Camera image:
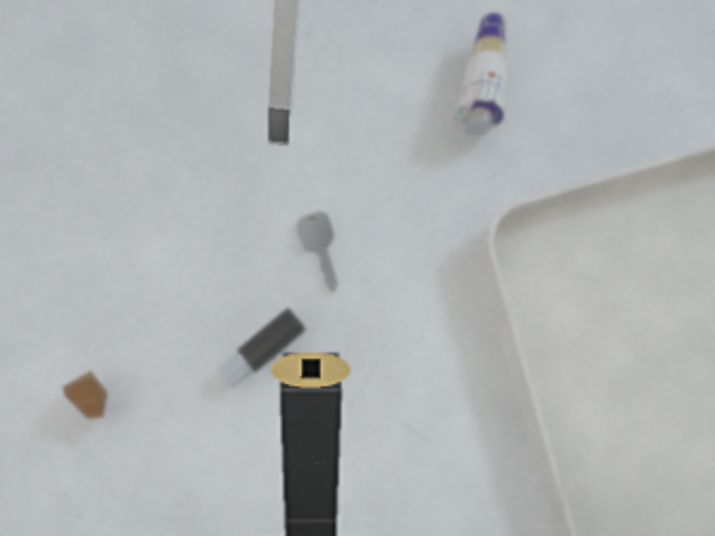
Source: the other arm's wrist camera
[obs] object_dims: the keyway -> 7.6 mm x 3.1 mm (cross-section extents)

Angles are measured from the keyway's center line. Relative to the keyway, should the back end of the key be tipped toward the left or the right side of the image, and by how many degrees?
Toward the left side, 6 degrees
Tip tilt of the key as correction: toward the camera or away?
As correction, the tip should be tilted 18° away from the camera.
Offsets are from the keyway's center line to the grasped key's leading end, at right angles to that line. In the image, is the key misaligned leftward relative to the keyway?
Yes
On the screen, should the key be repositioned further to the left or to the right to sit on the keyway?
It should be repositioned further to the right.
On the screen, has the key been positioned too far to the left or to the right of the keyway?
It has been positioned too far to the left.
